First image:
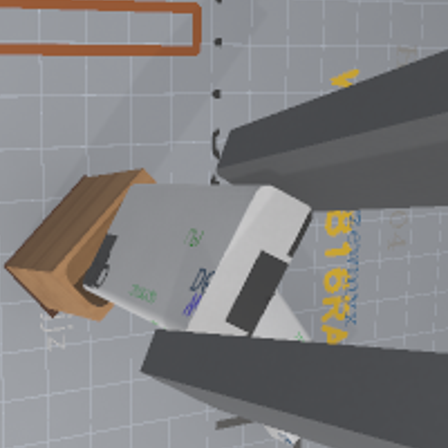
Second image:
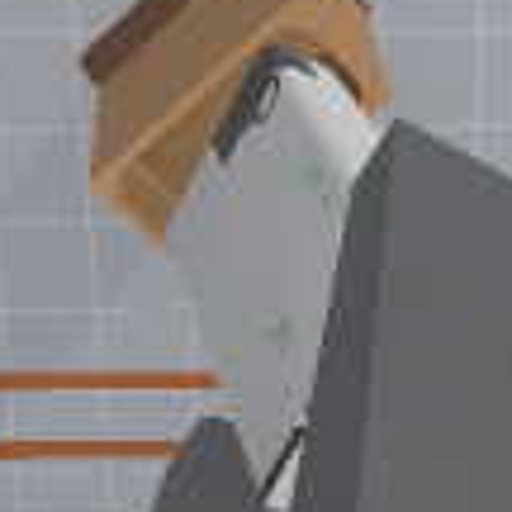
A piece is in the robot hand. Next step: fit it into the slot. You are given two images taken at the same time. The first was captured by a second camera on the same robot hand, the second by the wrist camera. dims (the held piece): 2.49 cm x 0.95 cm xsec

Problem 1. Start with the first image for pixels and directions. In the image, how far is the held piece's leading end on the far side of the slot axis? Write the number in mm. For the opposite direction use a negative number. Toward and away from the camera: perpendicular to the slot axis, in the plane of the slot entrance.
-1.1
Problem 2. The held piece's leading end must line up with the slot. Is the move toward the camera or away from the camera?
away
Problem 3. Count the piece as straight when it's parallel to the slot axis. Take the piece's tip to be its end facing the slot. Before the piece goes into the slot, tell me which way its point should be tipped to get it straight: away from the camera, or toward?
Toward
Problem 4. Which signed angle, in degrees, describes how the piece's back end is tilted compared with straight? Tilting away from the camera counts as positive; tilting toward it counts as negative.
-9°
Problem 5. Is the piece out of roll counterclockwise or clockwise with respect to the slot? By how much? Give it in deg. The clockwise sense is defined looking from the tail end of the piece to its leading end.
18° counterclockwise
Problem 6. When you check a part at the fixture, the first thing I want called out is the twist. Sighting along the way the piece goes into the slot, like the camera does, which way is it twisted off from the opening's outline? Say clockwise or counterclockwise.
counterclockwise
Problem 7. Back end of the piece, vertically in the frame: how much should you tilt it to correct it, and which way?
4°, up
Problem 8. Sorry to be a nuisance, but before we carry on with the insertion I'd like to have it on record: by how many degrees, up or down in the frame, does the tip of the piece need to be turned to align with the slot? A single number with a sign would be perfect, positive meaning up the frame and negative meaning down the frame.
-4°
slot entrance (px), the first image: (122, 244)
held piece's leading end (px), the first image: (125, 243)
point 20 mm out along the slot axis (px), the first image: (171, 246)
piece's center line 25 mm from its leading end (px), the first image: (172, 254)
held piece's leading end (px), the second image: (250, 157)
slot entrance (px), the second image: (239, 141)
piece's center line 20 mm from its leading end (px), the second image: (289, 230)
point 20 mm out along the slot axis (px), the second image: (245, 223)
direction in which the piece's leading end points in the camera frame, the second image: [-0.27, -0.42, 0.87]
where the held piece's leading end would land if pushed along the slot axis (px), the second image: (249, 144)
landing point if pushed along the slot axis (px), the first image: (117, 243)
